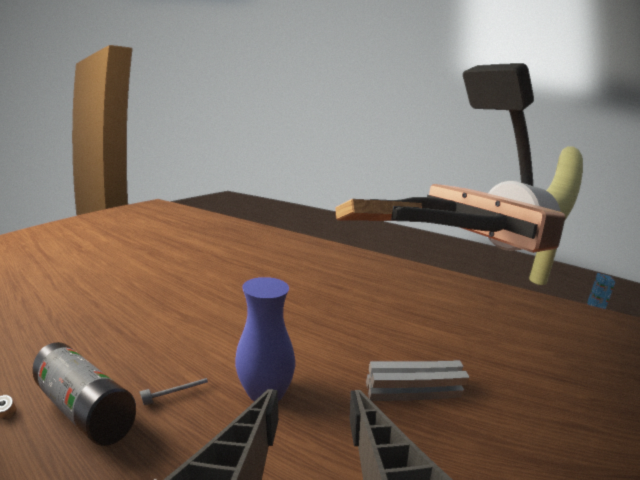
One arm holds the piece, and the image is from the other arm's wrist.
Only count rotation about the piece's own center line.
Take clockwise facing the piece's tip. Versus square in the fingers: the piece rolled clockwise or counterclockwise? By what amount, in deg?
counterclockwise, 26°

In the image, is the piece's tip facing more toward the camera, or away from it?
toward

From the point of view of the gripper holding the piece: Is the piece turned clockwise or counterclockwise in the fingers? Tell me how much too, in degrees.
clockwise, 26°
